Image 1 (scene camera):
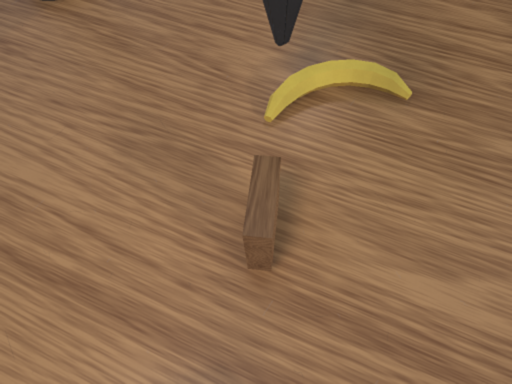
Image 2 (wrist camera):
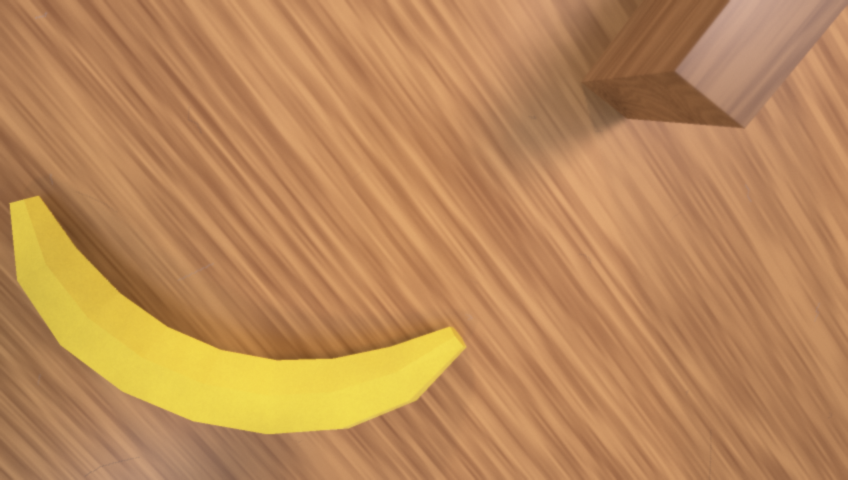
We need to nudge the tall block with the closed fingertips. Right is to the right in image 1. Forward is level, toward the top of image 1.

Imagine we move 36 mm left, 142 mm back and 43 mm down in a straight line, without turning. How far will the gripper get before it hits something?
About 104 mm
